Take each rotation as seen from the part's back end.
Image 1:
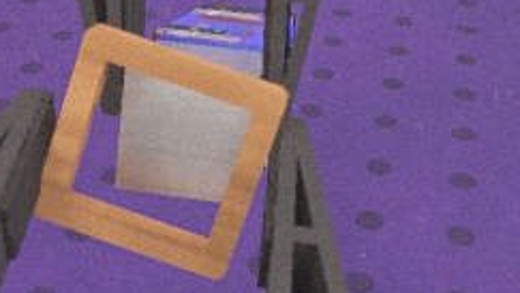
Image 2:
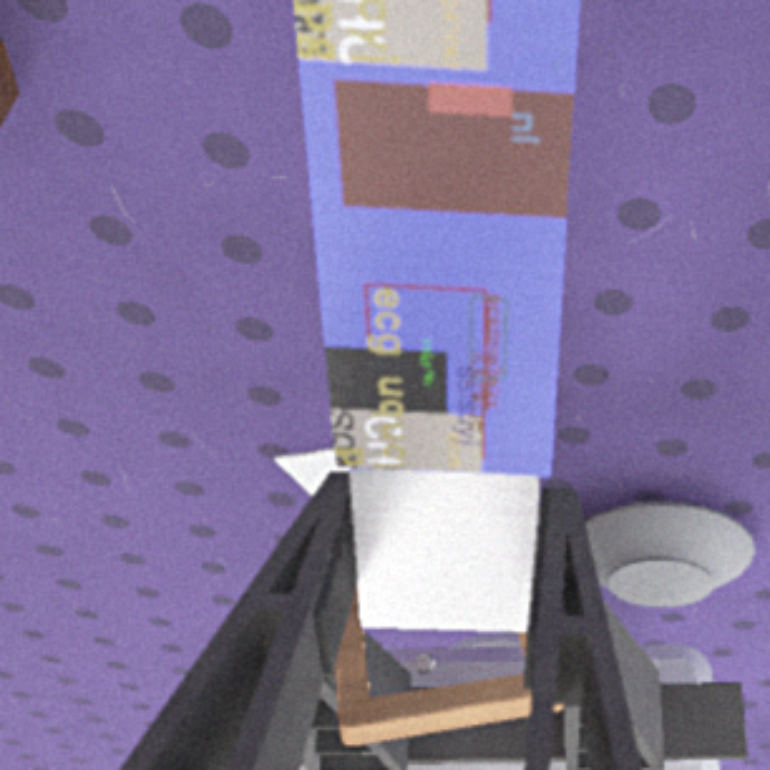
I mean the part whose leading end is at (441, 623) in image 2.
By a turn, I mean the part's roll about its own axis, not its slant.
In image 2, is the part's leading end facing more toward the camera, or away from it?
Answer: toward

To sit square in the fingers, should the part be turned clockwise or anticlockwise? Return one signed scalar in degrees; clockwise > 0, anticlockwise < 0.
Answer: -13
